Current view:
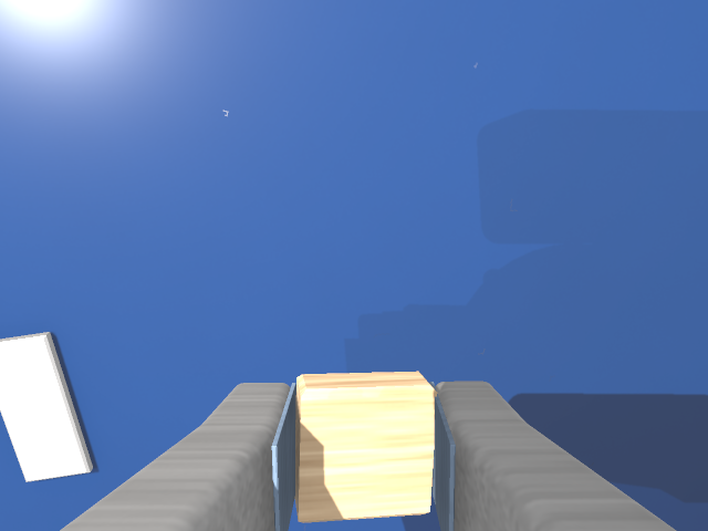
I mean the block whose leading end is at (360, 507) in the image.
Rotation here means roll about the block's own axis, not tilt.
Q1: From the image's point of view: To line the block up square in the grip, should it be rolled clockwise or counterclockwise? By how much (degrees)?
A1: Clockwise, 11°
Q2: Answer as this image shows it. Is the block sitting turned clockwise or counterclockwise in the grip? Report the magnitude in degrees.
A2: Counterclockwise, 11°
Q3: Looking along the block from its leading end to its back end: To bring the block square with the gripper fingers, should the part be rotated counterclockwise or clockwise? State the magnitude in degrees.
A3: Counterclockwise, 11°
